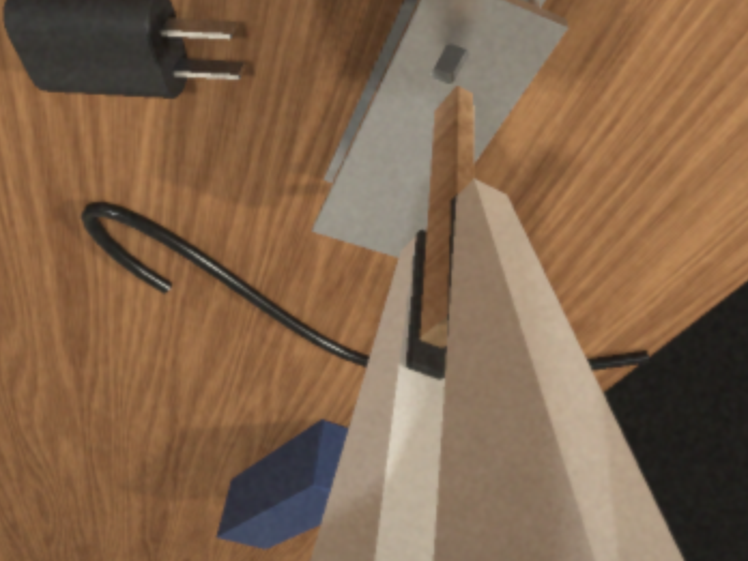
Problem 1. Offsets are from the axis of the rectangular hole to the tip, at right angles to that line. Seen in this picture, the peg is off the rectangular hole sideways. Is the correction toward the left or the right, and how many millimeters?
Toward the left, 1.1 mm

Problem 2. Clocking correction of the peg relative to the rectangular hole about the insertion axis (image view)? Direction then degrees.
CCW 9 deg

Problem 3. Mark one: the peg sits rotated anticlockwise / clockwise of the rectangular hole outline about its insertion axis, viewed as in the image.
clockwise
